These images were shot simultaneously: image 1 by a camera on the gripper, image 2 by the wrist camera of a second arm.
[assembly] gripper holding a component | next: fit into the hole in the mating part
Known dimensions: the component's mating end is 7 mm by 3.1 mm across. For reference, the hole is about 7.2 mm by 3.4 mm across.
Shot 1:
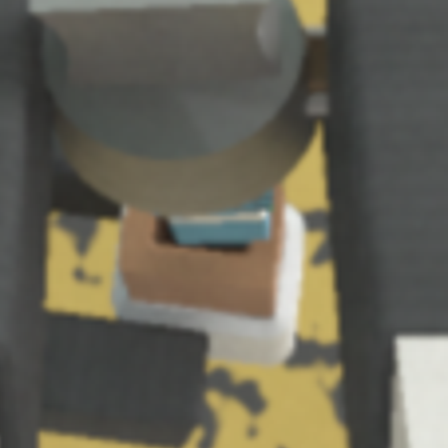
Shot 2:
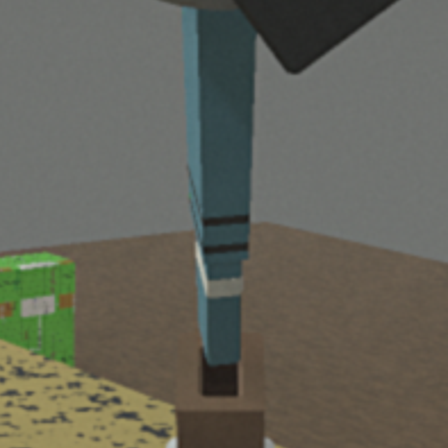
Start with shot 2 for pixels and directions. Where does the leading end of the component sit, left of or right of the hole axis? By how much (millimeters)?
0 mm

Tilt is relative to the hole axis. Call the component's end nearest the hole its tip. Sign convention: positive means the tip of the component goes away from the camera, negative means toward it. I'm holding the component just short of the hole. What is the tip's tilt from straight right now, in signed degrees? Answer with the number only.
2

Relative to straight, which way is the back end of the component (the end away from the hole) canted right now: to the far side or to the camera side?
Camera side

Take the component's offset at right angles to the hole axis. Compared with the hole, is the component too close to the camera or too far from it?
Too far

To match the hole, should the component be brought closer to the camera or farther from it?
Closer

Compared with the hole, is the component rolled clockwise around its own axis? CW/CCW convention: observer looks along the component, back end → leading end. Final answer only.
No

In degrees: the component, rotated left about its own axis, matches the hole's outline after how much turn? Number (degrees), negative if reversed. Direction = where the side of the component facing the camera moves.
9

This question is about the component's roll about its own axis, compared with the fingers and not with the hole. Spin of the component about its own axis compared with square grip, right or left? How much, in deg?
0°

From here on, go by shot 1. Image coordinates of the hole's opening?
[201, 227]

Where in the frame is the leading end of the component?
[223, 222]

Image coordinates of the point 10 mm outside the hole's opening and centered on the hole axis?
[196, 199]

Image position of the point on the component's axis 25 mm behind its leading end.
[199, 141]

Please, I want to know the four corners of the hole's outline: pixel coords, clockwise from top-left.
[157, 200], [250, 211], [245, 254], [151, 243]

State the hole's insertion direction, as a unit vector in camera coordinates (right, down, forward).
[0.03, 0.30, 0.95]

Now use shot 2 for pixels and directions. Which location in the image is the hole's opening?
[220, 370]

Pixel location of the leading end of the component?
[219, 342]

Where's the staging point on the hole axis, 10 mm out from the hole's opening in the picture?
[220, 280]

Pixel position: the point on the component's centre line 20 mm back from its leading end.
[218, 151]

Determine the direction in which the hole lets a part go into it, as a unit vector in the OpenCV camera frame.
[0.00, 0.74, 0.68]

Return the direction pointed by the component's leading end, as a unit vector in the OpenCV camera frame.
[0.00, 0.71, 0.70]

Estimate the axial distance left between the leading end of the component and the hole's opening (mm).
2

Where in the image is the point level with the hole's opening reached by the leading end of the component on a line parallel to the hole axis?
[219, 359]

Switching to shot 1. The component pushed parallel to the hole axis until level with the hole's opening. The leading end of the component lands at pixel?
[223, 228]

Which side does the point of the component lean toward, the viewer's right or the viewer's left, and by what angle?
The viewer's right, 2°

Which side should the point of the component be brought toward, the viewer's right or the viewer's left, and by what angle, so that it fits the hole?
The viewer's left, 2°
